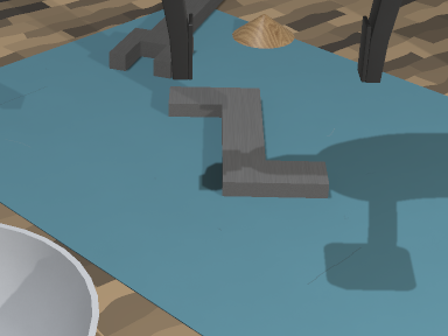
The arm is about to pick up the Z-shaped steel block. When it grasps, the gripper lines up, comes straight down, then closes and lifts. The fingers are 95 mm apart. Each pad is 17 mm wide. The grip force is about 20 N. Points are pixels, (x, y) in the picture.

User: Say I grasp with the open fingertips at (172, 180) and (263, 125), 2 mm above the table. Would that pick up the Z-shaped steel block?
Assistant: No
